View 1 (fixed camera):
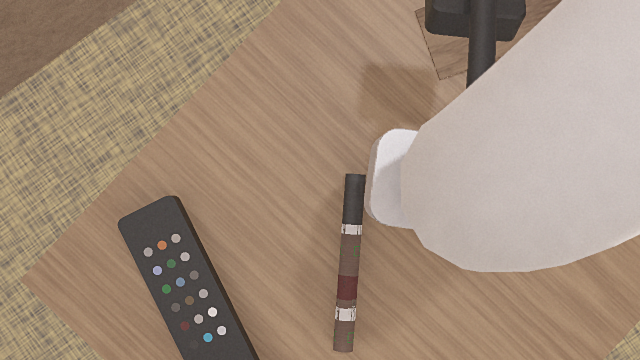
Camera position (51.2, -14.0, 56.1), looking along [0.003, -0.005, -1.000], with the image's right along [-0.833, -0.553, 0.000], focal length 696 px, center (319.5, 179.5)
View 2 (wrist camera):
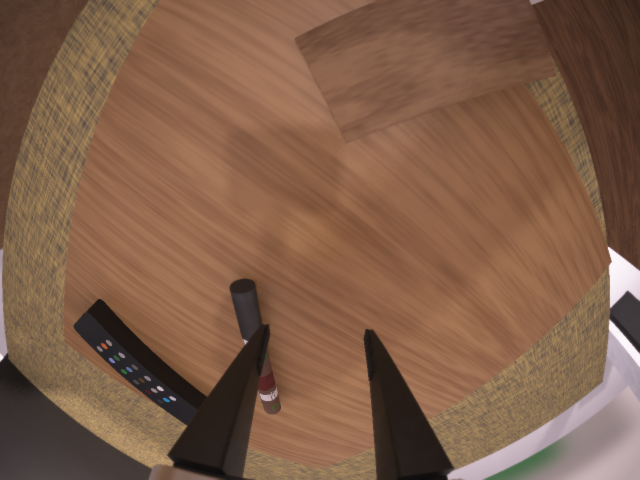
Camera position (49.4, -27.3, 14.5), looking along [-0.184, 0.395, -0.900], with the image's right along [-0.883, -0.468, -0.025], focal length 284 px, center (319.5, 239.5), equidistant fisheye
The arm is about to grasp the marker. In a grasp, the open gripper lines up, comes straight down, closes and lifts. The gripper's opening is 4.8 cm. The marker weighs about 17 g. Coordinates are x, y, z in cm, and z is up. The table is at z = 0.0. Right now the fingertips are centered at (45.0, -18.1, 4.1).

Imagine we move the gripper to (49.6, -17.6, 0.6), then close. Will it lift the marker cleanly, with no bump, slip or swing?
No

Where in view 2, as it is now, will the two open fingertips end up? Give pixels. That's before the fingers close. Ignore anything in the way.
(209, 262) and (286, 267)
